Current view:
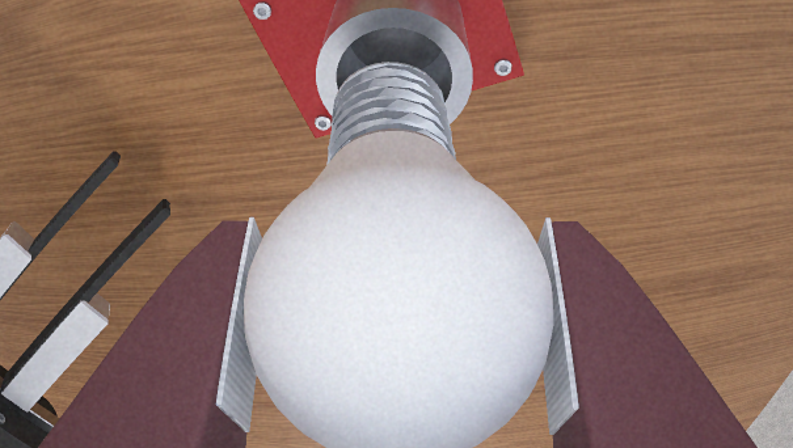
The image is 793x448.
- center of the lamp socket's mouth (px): [394, 80]
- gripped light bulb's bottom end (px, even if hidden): [389, 107]
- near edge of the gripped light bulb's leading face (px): [391, 63]
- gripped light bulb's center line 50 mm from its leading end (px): [397, 285]
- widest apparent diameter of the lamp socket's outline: 116 px
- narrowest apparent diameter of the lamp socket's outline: 99 px
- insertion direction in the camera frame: [0.00, -0.61, 0.79]
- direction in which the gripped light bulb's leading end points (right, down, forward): [-0.06, -0.63, 0.78]
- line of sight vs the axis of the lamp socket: 30.7°
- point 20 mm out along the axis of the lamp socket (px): [391, 129]
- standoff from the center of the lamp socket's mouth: 7.2 mm
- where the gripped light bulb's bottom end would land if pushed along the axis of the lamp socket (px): [390, 91]
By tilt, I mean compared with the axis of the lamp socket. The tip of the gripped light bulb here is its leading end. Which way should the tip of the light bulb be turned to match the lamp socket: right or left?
Right
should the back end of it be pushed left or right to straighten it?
left
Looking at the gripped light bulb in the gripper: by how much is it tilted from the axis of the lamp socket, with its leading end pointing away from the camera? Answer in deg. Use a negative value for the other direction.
-0.9
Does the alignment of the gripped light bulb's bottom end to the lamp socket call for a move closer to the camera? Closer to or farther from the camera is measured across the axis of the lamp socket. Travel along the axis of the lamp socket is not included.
yes
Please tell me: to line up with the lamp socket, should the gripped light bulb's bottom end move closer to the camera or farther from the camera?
closer
